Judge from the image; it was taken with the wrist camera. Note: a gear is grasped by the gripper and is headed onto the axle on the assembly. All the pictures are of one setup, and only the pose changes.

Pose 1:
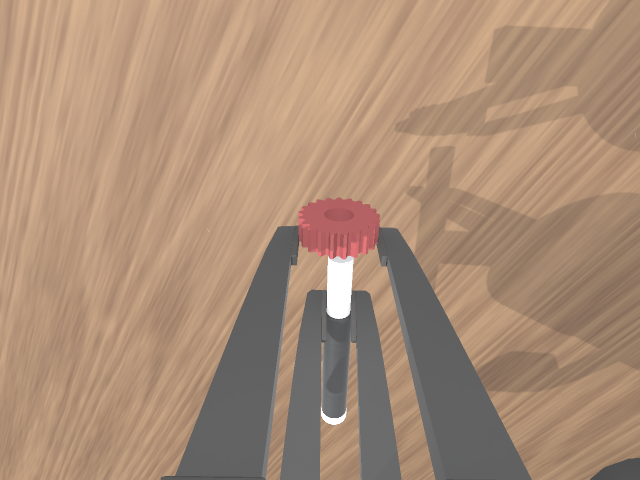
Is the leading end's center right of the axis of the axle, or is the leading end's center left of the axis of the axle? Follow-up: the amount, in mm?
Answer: left, 1 mm
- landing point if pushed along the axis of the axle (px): (337, 258)

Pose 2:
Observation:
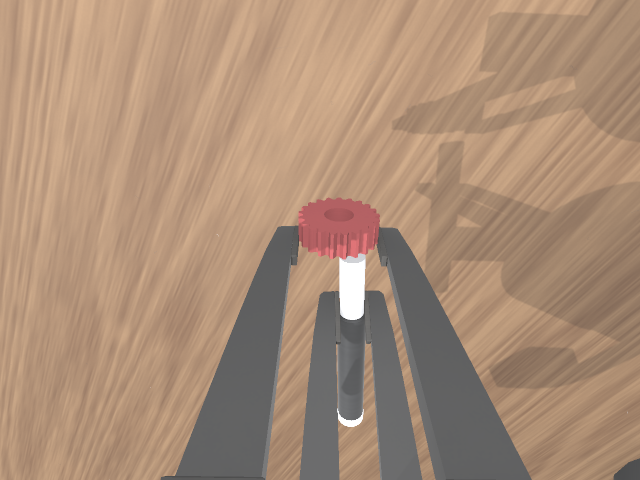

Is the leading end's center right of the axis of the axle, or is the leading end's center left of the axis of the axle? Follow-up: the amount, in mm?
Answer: left, 5 mm
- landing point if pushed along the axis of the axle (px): (338, 256)

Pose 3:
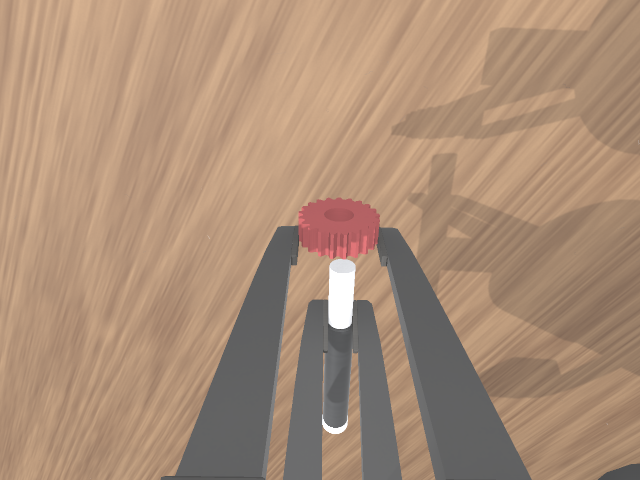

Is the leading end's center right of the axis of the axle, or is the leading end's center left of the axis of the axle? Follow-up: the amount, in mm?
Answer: left, 2 mm
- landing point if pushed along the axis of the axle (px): (337, 263)

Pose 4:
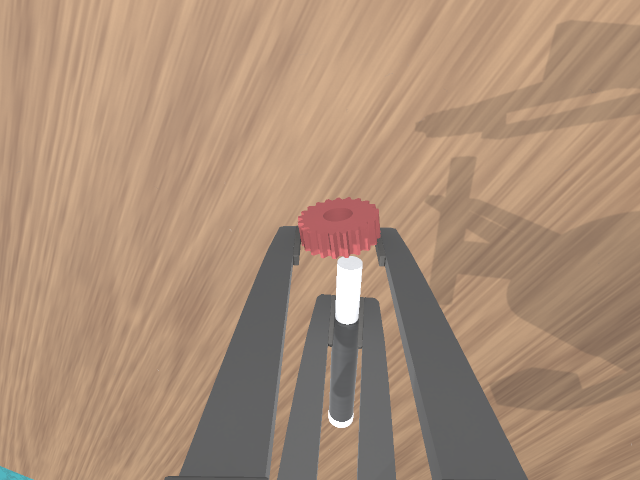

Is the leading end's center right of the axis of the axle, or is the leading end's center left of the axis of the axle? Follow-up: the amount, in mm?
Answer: left, 4 mm
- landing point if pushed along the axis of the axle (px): (339, 266)

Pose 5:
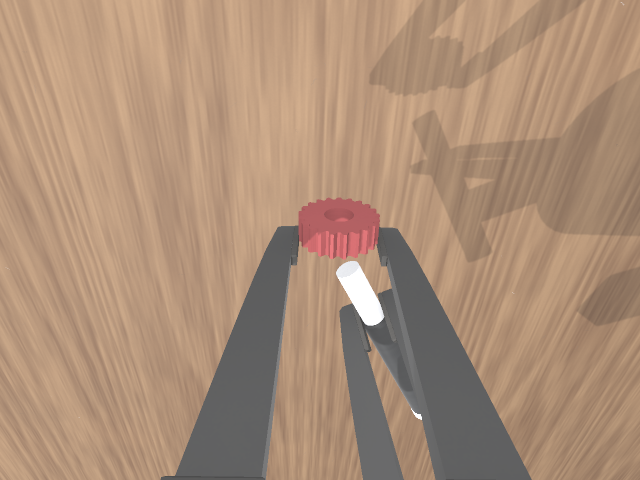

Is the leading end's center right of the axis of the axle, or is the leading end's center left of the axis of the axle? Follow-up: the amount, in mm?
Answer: right, 3 mm
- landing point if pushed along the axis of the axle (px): (356, 270)

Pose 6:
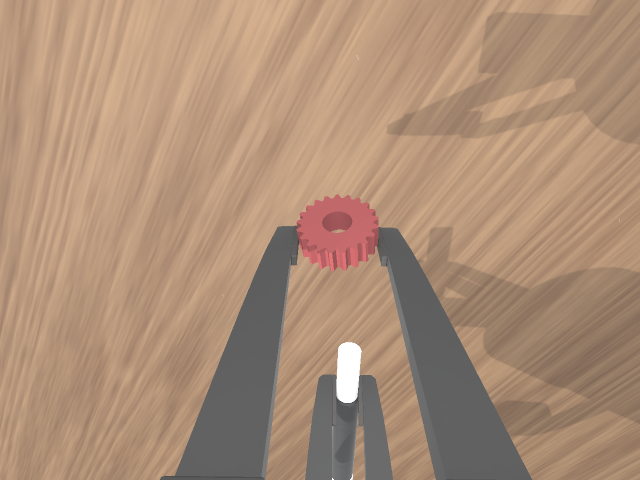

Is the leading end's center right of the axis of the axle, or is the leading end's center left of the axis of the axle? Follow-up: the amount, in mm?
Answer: left, 6 mm
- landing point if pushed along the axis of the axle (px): (334, 344)

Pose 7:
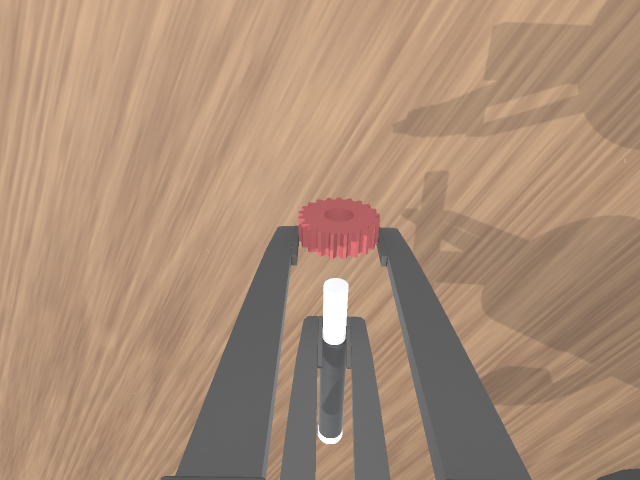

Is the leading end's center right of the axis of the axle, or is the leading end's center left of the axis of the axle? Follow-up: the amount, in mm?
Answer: 0 mm
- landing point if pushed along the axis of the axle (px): (336, 285)

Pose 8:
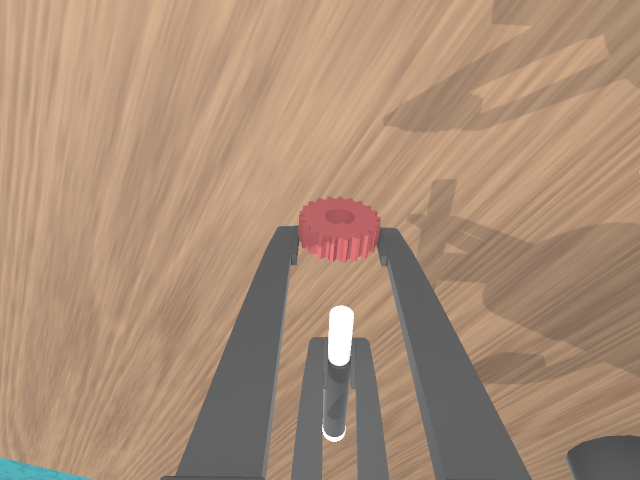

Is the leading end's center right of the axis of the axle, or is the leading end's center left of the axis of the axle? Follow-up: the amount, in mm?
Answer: left, 3 mm
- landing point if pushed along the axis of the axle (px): (334, 298)
